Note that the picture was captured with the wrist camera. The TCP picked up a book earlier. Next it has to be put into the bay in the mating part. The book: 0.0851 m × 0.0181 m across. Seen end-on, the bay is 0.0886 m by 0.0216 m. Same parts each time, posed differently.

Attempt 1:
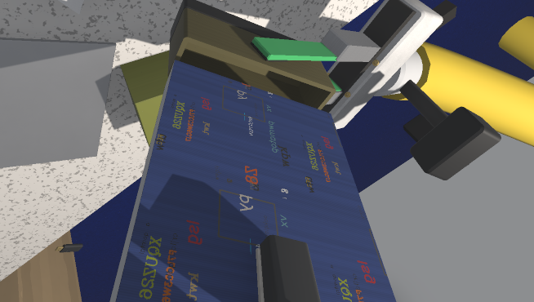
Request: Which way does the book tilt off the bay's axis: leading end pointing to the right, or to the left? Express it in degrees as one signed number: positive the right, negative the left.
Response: 5
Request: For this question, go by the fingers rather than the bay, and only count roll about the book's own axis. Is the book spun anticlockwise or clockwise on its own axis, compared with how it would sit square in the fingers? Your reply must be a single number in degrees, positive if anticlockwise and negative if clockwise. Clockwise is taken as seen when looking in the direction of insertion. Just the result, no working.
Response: 0
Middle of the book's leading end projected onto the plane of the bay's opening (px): (245, 80)
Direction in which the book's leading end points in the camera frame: [0.01, -0.63, 0.78]
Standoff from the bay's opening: 16.4 mm

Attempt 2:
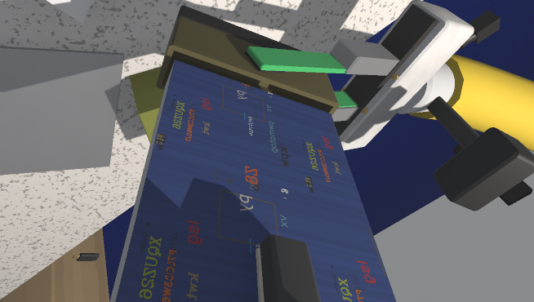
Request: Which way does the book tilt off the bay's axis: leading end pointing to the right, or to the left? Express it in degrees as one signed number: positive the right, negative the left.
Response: 0
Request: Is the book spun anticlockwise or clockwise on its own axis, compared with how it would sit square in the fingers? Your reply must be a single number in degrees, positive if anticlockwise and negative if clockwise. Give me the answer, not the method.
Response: 0
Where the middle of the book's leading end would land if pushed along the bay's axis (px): (249, 95)
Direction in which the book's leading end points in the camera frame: [0.01, -0.63, 0.78]
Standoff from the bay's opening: 3.7 mm

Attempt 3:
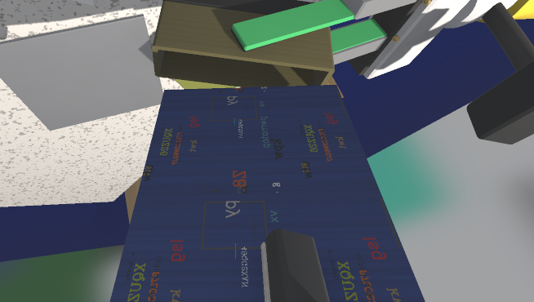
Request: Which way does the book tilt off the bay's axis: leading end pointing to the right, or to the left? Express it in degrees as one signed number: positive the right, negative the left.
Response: -4
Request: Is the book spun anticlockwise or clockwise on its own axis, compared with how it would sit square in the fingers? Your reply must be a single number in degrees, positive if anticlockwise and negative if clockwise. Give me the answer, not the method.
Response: 25
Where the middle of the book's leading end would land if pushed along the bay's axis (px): (250, 74)
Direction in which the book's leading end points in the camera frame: [0.01, -0.63, 0.78]
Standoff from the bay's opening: 16.5 mm

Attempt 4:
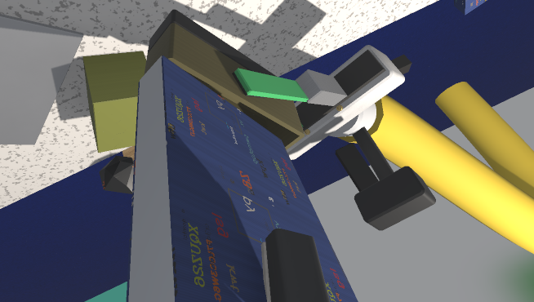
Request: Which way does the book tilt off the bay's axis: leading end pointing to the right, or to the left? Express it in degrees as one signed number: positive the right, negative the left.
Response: -6
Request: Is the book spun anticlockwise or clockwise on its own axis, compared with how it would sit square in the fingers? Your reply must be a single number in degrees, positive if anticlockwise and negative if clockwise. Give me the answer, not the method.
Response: -23
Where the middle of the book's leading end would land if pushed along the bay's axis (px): (216, 109)
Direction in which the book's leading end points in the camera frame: [-0.18, -0.56, 0.81]
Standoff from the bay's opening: 2.7 mm

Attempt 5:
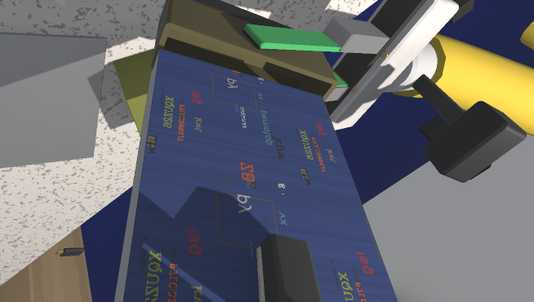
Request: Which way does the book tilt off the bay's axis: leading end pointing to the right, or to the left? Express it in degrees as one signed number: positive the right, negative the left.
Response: 1
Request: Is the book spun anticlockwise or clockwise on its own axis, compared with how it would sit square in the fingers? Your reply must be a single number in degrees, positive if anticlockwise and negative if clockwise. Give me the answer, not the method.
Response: 0
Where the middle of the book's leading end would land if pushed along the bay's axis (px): (238, 79)
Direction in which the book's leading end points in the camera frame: [-0.05, -0.70, 0.71]
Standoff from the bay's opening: 6.0 mm

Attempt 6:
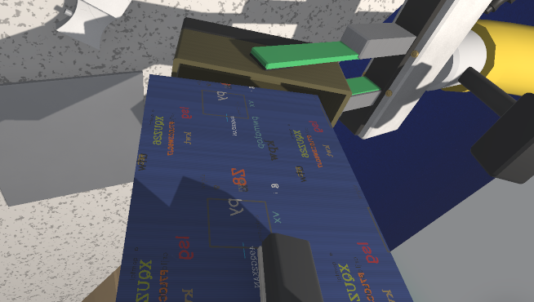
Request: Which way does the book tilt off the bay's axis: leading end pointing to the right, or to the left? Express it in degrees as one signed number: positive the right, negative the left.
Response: -5
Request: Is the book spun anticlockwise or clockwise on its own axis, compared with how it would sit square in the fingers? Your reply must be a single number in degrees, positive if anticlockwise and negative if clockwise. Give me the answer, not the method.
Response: 10
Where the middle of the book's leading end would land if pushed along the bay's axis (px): (233, 91)
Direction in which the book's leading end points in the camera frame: [-0.08, -0.64, 0.76]
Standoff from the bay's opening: 5.8 mm

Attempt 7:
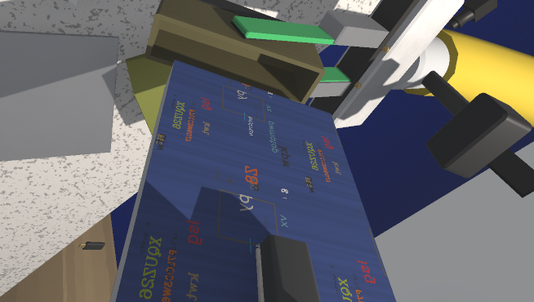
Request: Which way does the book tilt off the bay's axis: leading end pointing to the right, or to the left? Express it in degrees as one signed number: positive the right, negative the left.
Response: 0
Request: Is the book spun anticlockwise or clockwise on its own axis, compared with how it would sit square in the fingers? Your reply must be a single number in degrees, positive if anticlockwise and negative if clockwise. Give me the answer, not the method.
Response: 0
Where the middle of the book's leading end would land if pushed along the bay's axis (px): (248, 81)
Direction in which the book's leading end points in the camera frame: [0.01, -0.63, 0.78]
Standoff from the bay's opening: 17.1 mm

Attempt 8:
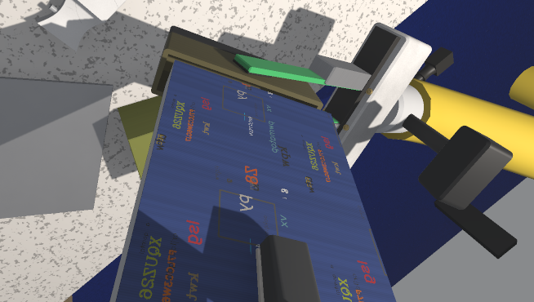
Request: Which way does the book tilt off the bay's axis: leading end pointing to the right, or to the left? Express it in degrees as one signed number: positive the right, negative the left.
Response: 7
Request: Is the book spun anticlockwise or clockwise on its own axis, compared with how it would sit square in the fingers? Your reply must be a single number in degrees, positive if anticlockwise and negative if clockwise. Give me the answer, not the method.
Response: 0
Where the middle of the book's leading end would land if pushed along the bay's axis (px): (246, 89)
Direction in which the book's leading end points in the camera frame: [0.01, -0.63, 0.78]
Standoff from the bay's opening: 13.4 mm
